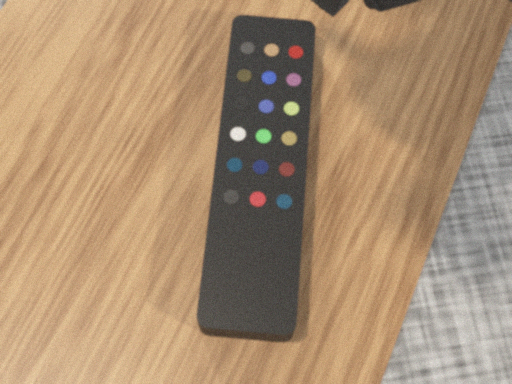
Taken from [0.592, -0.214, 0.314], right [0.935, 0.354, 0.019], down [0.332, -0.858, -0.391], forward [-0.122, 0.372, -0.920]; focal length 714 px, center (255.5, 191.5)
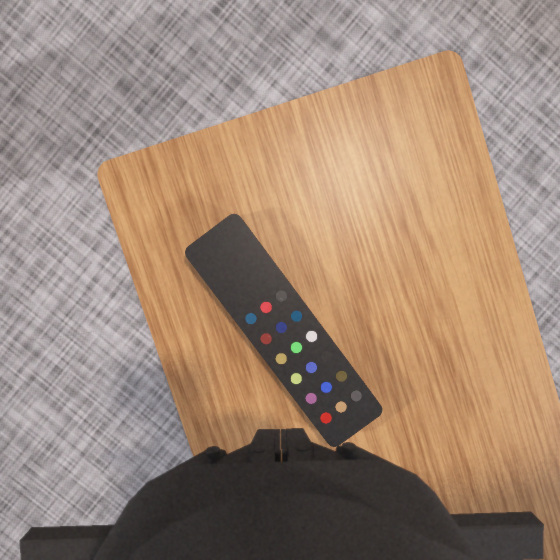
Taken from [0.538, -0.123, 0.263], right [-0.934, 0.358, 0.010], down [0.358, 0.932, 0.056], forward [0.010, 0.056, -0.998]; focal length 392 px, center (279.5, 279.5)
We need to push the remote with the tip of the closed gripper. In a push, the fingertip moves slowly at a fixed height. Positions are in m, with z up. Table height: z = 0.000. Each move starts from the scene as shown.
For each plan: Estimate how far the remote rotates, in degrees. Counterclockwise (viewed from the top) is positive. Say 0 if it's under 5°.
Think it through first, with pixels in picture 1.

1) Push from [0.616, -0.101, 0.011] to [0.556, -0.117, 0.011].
Center of mass: [260, 167]
Path: [382, 258] to [243, 245]
Looking along the push, its line passes 0.040 m left of the center of mass.
Pushing on the left turns it clockwise.
Answer: -24

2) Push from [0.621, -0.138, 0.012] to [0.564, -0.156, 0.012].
Center of mass: [260, 167]
Path: [369, 339] to [227, 331]
Looking along the push, its line passes 0.079 m left of the center of mass.
Pushing on the left turns it clockwise.
Answer: -20

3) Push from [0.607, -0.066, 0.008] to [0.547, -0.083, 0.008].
Center of mass: [260, 167]
Path: [383, 187] to [252, 175]
Looking along the push, its line passes 0.005 m left of the center of mass.
Pushing on the left turns it clockwise.
Answer: -23

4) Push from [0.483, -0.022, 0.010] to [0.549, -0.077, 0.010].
Center of mass: [260, 167]
Path: [177, 31] to [260, 164]
The line of the push goes through the center of mass.
The fingertip meets that side 55° from head-on, so it slides along it, and the force ends up left of the center of mass.
That turns it clockwise.
Answer: -24

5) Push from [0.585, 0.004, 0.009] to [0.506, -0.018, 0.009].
Center of mass: [260, 167]
Path: [383, 53] to [221, 40]
Looking along the push, its line passes 0.069 m right of the center of mass.
Pushing on the right turns it counterclockwise.
Answer: 32
